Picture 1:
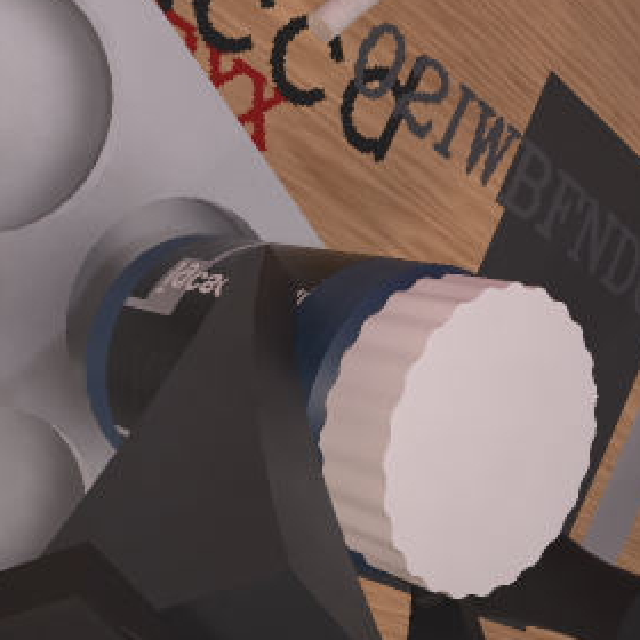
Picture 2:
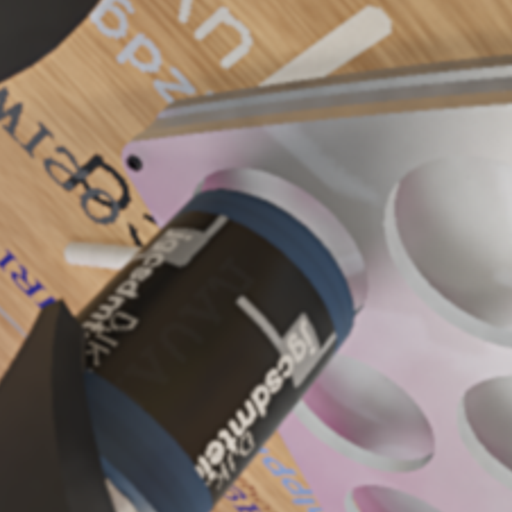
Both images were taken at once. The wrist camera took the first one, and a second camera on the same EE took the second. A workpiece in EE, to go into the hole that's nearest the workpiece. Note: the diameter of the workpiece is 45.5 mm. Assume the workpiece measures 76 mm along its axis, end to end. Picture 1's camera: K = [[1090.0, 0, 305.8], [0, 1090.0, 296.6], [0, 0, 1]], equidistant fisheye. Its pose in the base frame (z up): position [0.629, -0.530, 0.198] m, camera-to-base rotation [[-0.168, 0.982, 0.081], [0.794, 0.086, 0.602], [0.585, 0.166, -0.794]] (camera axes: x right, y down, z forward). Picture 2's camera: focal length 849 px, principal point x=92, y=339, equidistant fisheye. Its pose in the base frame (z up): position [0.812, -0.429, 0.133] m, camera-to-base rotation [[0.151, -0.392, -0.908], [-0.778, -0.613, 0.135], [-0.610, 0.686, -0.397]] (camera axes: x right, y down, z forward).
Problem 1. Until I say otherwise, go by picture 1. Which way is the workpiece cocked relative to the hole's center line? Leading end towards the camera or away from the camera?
towards

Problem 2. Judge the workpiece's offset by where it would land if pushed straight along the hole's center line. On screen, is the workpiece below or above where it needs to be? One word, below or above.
below

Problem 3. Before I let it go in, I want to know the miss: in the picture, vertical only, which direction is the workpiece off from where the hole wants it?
Down

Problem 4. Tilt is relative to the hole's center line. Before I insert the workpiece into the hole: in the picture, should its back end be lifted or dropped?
Dropped

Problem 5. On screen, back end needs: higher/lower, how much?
Lower, 4°
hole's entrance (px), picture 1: x=178, y=319
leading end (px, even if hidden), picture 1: x=188, y=356
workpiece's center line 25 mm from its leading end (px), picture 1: x=269, y=379
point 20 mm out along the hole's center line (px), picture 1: x=233, y=339
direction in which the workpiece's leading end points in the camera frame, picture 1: [-0.63, -0.11, 0.77]
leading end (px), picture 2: x=270, y=266
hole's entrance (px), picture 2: x=275, y=252
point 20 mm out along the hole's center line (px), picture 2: x=229, y=311
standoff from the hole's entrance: 8 mm
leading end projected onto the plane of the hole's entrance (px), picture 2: x=288, y=243
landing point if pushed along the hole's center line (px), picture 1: x=168, y=347

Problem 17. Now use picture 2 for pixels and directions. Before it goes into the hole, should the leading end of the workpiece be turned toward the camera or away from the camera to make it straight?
away

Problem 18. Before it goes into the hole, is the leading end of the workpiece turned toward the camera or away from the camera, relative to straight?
toward
